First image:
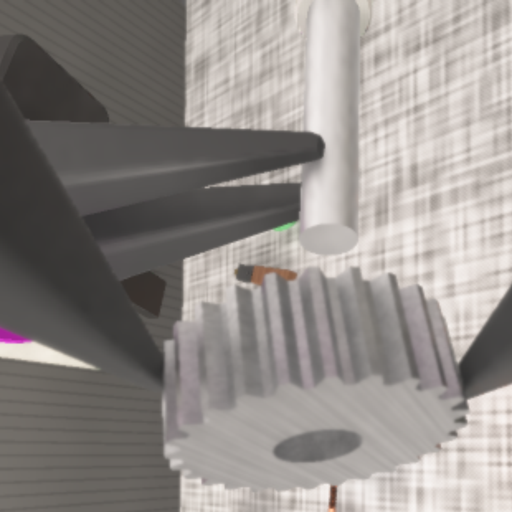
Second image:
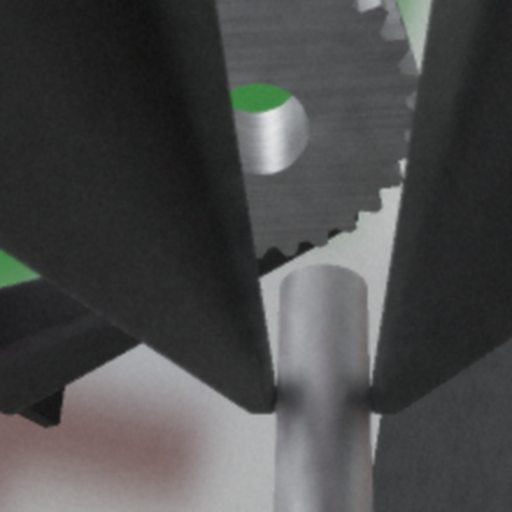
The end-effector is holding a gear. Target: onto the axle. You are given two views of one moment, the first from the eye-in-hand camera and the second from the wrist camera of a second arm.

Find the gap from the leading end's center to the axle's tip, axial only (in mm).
28.9 mm
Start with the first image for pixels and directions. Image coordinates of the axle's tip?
[328, 240]
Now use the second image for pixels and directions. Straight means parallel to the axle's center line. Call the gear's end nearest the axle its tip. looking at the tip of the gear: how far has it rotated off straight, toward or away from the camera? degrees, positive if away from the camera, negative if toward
-12.8°
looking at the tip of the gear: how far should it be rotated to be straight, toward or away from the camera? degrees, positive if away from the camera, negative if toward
+12.8°
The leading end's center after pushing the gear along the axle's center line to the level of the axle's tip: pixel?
[252, 291]
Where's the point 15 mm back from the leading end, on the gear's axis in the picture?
[255, 78]
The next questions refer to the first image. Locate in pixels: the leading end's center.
[304, 357]
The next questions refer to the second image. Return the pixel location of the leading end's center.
[259, 131]
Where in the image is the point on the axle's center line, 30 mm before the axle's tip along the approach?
[323, 125]
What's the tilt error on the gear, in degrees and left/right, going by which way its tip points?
4.1° right
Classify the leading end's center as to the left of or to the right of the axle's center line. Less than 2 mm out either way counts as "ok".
Left
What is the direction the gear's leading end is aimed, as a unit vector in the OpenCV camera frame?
[0.08, 0.81, -0.58]
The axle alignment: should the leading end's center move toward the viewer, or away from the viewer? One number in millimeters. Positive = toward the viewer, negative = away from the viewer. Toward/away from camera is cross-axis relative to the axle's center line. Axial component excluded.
0.7
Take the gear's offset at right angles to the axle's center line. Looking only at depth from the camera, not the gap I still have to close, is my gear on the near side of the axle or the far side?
It's on the far side.
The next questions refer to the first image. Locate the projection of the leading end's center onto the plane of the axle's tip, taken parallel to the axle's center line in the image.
[308, 214]
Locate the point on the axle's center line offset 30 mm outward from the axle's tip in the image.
[325, 378]
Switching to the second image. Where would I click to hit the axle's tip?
[323, 290]
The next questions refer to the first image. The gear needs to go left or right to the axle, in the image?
Right
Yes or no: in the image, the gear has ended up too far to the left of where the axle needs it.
Yes
